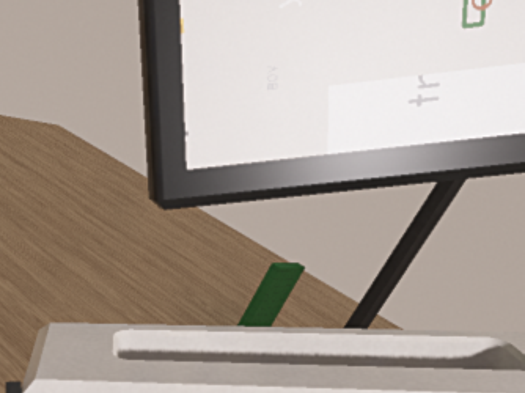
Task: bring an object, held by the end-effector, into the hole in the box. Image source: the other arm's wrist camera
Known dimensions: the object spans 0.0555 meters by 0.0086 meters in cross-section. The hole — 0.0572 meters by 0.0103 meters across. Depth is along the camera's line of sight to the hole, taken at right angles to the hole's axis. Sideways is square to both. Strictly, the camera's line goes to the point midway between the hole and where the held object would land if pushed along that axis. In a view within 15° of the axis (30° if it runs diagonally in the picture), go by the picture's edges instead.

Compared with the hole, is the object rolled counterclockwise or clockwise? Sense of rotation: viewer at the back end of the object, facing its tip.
counterclockwise
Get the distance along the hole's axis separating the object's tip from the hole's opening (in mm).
23.7
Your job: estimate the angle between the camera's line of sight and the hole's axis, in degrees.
67.2
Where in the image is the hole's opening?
(310, 348)
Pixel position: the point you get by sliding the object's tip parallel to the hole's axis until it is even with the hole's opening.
(332, 349)
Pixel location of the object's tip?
(360, 188)
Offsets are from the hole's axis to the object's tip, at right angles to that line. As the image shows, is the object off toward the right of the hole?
Yes
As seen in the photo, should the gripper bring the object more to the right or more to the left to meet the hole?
It should bring it more to the left.
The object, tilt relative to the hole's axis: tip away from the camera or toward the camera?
toward
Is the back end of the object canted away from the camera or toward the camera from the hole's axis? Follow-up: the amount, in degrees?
7.2° away
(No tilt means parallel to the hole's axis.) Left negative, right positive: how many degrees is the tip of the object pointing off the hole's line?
7.9°
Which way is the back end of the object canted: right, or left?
It's canted left.
